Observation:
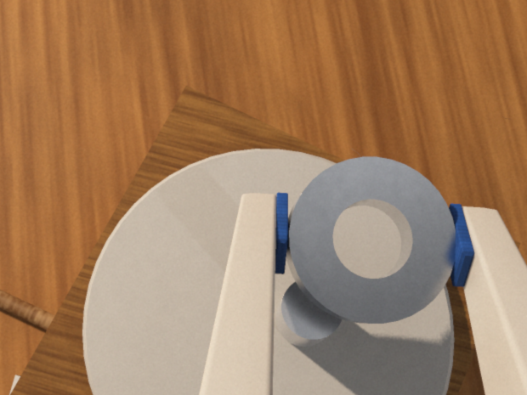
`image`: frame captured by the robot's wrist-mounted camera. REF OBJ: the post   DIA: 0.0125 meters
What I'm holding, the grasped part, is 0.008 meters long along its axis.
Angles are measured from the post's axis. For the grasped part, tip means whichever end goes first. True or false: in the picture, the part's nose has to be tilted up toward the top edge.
False
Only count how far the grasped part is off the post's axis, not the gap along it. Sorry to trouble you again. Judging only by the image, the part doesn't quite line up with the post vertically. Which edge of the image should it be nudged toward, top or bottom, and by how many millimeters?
Bottom, 12 mm
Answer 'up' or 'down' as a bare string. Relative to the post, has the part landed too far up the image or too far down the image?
up
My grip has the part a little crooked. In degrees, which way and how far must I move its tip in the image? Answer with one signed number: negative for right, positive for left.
-2.1°
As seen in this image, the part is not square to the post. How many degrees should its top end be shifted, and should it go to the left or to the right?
2.1 degrees, to the left
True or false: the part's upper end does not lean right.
false
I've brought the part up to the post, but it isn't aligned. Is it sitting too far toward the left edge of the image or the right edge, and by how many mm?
The right edge, 10 mm
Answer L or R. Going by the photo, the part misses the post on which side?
R
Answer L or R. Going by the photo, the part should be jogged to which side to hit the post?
L
